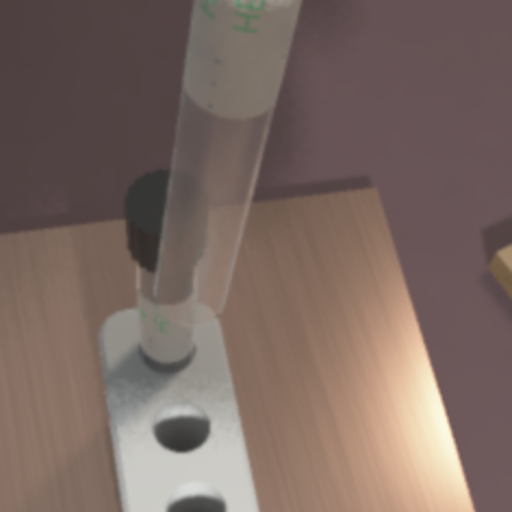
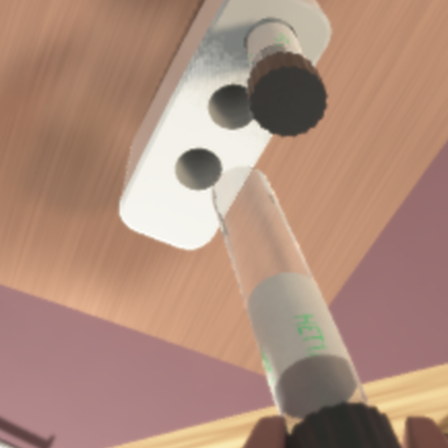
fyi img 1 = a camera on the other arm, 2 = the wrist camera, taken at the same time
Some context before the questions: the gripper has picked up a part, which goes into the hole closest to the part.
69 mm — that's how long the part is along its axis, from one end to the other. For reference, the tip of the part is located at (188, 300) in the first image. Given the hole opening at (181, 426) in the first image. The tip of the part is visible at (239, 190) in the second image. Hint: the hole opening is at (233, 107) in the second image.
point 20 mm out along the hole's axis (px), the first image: (182, 366)
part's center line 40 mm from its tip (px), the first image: (241, 32)
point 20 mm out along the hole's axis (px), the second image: (236, 142)
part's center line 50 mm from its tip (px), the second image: (313, 381)
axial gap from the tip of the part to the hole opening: 39 mm
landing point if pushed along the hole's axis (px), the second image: (232, 112)
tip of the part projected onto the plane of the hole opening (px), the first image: (185, 431)

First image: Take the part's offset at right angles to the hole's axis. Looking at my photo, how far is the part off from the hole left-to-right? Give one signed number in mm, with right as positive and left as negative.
+1 mm

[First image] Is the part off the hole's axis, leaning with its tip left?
yes

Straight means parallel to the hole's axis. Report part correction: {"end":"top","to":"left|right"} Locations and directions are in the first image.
{"end":"top","to":"left"}

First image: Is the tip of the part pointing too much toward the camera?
Yes

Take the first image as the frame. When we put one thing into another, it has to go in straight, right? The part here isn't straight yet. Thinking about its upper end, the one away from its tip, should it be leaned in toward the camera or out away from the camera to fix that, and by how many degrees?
In toward the camera, 4 degrees.

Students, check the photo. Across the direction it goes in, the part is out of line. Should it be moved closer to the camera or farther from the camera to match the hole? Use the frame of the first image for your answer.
Farther

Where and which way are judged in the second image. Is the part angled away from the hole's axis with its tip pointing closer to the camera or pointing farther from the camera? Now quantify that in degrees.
closer, 1°
